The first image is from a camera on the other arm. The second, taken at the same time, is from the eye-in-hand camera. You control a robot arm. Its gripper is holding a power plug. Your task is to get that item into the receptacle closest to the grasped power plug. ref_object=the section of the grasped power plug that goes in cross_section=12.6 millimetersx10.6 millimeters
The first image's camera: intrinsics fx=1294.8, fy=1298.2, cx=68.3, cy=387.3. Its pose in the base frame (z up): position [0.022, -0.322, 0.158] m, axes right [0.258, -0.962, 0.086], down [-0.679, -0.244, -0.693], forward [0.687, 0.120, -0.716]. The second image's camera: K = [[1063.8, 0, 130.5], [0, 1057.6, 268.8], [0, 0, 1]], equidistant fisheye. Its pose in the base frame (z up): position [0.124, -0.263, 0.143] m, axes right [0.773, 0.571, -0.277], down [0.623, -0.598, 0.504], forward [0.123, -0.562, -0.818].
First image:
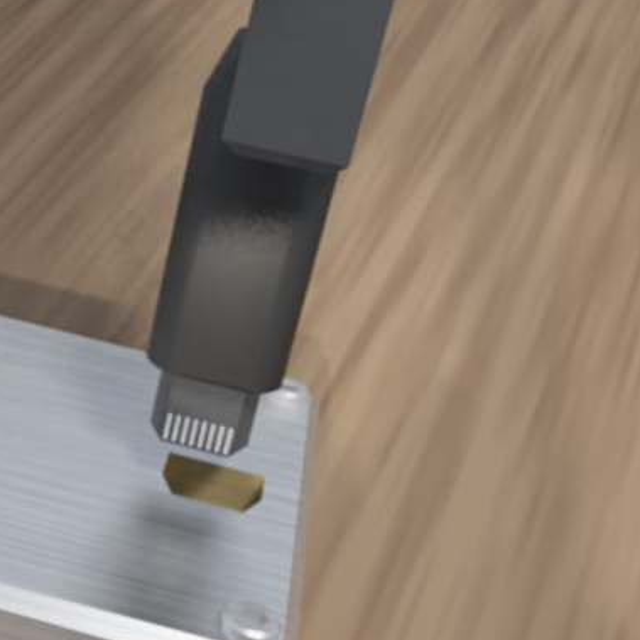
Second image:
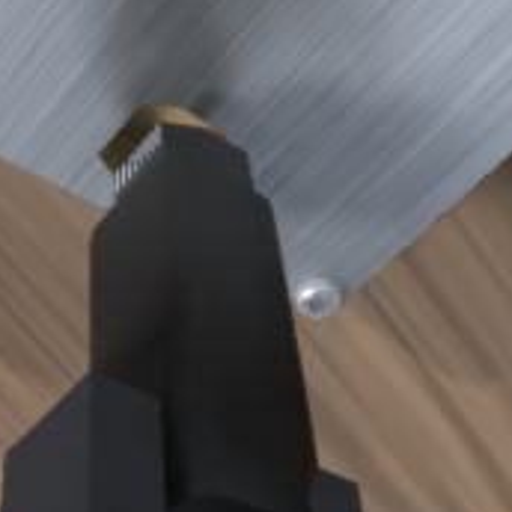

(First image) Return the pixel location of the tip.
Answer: [199, 432]
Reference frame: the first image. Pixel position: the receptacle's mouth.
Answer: [212, 483]
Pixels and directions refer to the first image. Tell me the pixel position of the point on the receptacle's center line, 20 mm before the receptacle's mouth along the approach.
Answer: [248, 342]
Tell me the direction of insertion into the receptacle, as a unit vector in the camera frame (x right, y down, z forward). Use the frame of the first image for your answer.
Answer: [-0.17, 0.89, 0.43]
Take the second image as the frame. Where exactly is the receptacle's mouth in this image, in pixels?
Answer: [157, 150]
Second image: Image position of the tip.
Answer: [175, 167]
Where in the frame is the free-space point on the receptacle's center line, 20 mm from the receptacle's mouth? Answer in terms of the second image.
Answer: [163, 266]
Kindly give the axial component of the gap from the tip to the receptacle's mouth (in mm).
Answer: 7 mm
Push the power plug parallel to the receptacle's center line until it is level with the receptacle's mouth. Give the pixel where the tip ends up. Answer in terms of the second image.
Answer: [173, 132]
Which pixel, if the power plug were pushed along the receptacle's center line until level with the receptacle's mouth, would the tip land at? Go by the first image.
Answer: [188, 477]
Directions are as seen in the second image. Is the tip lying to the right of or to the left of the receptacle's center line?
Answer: Right
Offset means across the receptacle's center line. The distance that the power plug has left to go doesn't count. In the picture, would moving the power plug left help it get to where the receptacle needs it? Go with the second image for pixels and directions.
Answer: Yes
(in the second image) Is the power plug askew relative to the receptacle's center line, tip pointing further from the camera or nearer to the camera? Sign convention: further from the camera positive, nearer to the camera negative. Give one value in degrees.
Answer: 0
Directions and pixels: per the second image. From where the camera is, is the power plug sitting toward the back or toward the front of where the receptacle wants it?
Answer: front
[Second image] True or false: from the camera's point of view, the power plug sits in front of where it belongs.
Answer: True
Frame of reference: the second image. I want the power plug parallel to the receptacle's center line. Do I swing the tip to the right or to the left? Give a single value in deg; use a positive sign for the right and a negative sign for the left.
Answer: 1
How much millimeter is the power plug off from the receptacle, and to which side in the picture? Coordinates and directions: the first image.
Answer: 3 mm to the left
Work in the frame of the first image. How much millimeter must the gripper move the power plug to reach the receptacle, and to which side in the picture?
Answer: 3 mm to the right
